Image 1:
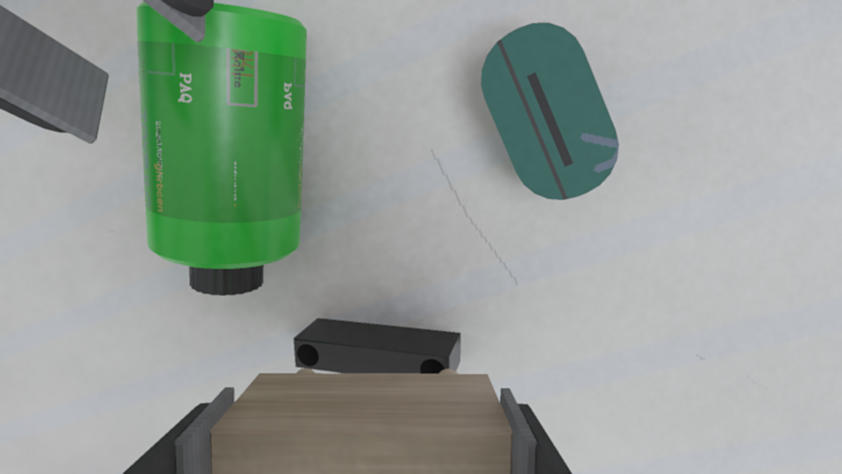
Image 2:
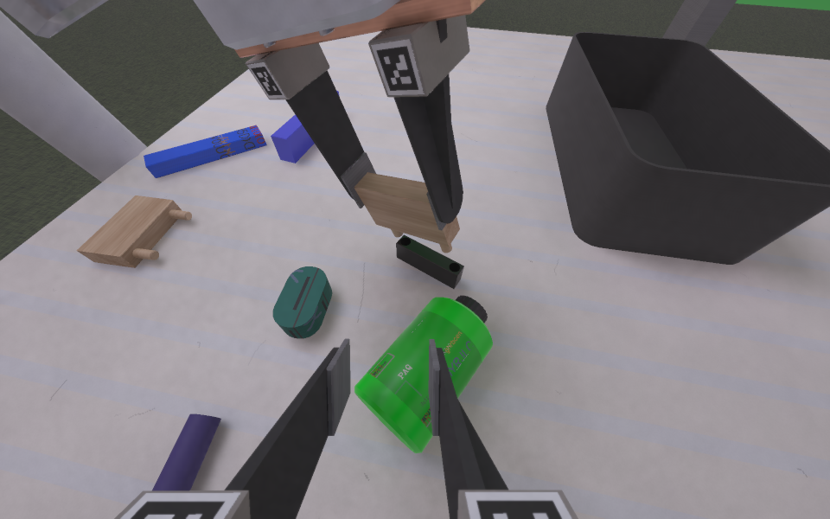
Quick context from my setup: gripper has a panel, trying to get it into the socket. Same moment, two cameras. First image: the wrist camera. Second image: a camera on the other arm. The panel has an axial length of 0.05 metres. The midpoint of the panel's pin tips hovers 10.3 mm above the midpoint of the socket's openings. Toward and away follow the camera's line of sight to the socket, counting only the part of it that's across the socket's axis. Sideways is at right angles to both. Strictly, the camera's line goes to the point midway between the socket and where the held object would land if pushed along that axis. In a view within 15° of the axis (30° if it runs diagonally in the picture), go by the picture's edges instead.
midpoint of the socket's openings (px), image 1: [368, 362]
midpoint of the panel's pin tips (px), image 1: [377, 379]
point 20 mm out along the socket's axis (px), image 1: [342, 394]
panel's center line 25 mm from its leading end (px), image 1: [371, 415]
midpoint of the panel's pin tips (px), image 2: [421, 241]
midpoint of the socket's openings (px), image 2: [429, 254]
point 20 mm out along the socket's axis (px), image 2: [431, 236]
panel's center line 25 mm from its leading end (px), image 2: [410, 217]
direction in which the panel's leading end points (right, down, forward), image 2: [0.30, 0.58, 0.76]
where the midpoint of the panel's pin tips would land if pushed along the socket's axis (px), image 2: [421, 250]
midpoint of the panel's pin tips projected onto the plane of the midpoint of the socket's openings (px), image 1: [388, 364]
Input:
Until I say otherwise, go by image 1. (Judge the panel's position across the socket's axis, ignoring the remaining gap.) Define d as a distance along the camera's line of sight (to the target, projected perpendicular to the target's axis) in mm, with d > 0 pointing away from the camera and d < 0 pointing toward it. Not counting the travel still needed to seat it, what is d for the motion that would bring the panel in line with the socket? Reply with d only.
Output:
4
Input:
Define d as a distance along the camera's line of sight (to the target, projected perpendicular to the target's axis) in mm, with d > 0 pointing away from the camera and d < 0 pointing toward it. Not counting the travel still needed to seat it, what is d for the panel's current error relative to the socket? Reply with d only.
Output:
-4
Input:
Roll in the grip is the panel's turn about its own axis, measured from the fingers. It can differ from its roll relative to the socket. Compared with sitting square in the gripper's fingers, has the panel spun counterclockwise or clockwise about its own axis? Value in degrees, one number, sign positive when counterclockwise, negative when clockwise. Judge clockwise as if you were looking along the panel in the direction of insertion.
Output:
0.0
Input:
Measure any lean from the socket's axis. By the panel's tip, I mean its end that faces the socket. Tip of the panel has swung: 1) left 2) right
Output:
1
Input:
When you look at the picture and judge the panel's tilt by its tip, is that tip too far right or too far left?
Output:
The tip is too far left.
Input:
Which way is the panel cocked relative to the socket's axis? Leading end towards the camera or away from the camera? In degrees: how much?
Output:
16.9 degrees away
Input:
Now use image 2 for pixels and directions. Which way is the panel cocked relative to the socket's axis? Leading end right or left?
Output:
right
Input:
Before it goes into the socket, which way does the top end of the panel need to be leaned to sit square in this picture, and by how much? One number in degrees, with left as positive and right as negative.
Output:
-18.7°
